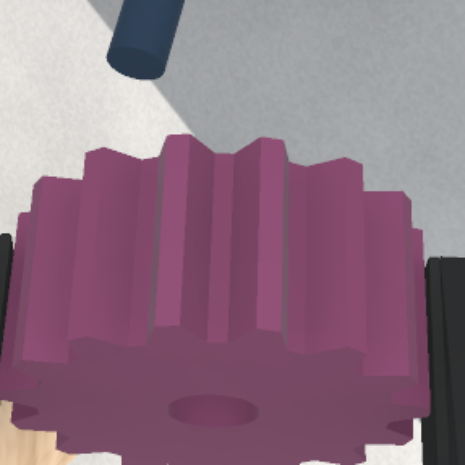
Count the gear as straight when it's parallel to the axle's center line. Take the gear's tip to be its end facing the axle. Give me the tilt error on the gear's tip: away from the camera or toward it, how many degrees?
Away from the camera, 3°
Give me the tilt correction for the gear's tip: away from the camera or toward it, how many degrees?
Toward the camera, 3°
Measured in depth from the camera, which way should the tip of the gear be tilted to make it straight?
Toward the camera
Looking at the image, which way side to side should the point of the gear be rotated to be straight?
Right
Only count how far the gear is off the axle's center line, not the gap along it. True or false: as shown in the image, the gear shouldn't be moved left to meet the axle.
False
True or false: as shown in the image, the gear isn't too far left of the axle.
True
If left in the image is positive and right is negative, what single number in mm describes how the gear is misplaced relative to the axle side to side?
-11.0 mm
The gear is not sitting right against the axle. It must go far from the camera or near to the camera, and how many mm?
Far from the camera, by 7.4 mm.
